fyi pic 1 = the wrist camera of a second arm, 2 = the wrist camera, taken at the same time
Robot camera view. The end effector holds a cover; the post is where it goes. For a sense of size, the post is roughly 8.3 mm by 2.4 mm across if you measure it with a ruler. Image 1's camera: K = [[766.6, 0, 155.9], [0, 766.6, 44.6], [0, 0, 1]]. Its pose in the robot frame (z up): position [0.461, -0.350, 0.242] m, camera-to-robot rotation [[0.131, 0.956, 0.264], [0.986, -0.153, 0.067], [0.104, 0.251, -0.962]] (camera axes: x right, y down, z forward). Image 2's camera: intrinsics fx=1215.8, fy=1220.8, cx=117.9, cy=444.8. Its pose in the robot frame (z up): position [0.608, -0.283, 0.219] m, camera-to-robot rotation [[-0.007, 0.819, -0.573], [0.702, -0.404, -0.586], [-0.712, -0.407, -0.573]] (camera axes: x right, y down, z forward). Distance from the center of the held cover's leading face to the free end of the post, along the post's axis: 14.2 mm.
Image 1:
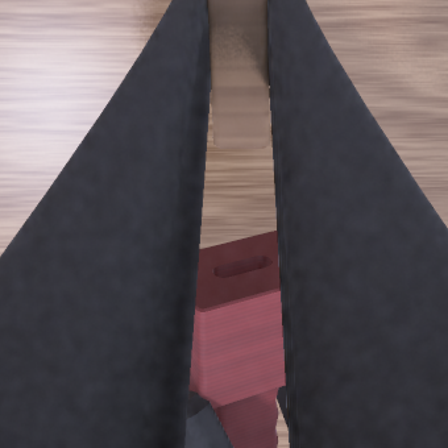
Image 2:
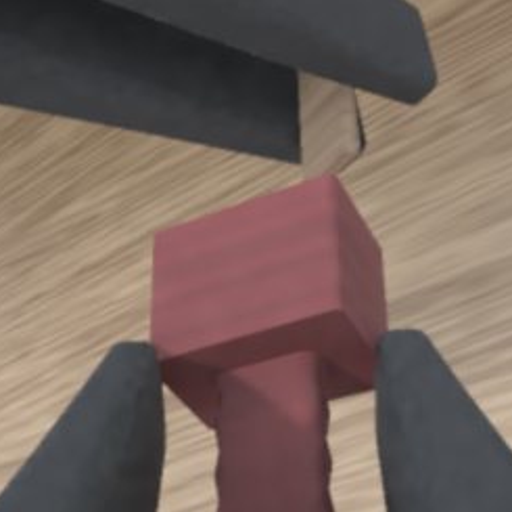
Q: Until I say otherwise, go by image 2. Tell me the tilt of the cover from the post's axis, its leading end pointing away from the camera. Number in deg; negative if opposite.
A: -1
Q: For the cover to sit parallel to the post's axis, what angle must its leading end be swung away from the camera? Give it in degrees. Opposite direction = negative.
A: 1
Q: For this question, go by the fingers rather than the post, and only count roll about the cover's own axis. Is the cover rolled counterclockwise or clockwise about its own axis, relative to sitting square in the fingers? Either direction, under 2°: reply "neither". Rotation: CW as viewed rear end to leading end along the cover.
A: Counterclockwise
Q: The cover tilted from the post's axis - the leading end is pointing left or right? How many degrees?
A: 0°
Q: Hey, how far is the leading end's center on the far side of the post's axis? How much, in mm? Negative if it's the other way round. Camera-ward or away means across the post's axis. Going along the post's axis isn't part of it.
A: -6
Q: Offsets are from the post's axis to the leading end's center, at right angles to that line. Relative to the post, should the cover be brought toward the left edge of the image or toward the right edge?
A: It should be brought toward the right edge.
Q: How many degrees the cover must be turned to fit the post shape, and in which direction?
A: 28° counterclockwise
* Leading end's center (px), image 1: (242, 266)
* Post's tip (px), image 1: (241, 147)
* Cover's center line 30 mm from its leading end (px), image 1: (243, 438)
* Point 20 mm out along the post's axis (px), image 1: (245, 267)
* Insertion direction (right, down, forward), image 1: [-0.06, -0.96, -0.27]
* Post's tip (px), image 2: (331, 172)
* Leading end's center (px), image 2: (267, 242)
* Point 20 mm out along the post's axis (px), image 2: (340, 318)
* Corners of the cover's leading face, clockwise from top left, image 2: (149, 232), (333, 168), (384, 252), (211, 305)
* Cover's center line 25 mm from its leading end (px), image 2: (272, 460)
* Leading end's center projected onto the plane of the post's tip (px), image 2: (265, 139)
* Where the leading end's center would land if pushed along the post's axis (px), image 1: (239, 173)
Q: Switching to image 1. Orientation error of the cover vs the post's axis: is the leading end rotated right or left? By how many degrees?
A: Right, 1°
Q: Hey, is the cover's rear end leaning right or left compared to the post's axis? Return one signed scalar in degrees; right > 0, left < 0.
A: -1
